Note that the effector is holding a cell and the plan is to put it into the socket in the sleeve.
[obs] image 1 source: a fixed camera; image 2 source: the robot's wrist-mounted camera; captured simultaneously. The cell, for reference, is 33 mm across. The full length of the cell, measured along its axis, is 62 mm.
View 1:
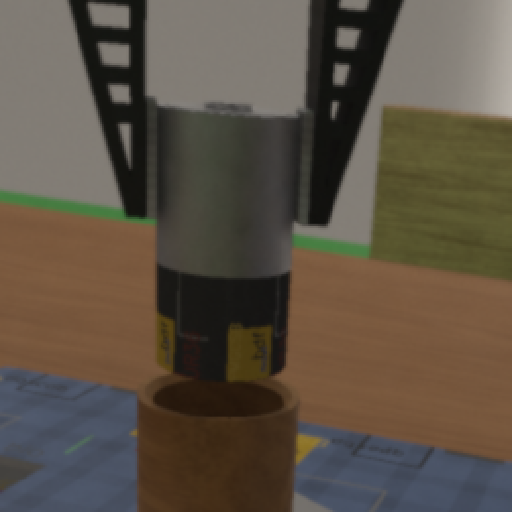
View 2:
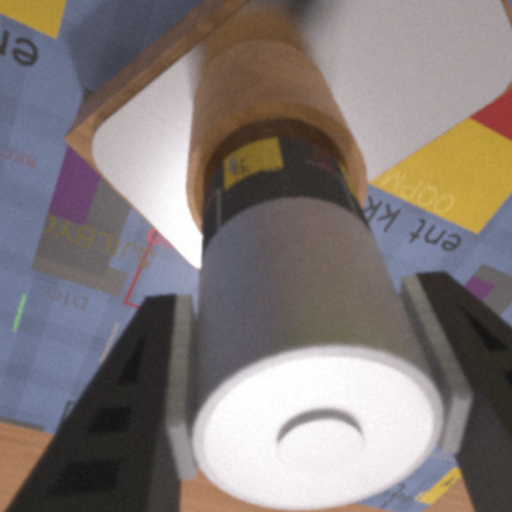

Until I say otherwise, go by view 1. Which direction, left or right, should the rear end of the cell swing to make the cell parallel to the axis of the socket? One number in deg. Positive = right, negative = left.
0
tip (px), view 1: [221, 362]
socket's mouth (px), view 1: [219, 392]
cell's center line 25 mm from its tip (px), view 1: [224, 264]
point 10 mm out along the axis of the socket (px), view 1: [220, 354]
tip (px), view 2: [279, 210]
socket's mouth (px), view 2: [277, 193]
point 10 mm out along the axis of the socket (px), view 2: [281, 215]
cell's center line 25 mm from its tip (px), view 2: [290, 278]
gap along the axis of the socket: 8 mm
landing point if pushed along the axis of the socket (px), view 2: [275, 193]
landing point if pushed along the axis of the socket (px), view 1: [220, 392]
